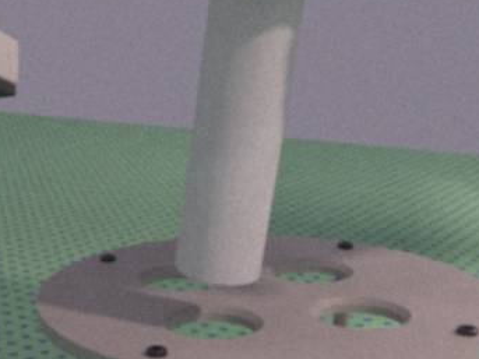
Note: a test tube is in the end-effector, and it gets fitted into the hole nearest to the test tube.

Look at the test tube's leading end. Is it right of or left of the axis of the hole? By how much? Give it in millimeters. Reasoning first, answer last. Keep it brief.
Tip at [216, 272], hole at [212, 321]
Gap along the axis ≈ 13.1 mm
Pushed straight in, it lands at [215, 322]
Its miss has a component of 3.2 px right
Scale that way ≈ 3.98 px/mm
Offset = 3.2 / 3.98 = 0.8 mm
Final answer: Right, 0.8 mm
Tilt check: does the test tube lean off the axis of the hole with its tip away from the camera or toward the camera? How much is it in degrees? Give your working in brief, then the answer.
If it were straight, the test tube would be seen about 73° from end-on
It's seen about 70° from end-on
Its top leans 73 - 70 = 3° toward the camera, so its tip points away from the camera
Final answer: Away, 3°
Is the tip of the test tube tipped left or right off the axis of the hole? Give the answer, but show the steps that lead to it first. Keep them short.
Tip at [216, 272]
50 mm back along its center line: [246, 68]
If it were straight, that would be at [221, 65]
The difference has a component of 25.5 px right
At about 4.38 px/mm, that's 25.5 / 4.38 = 5.8 mm
Its top leans asin(5.8 / 50) = 7° that way, so its tip points left
Final answer: Left
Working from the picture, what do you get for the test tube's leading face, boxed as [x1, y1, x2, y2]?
[179, 259, 254, 286]
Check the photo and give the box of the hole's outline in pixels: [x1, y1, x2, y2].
[167, 307, 257, 337]
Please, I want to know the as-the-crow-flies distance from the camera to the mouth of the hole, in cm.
24.8 cm
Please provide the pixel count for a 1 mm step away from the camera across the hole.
1.3
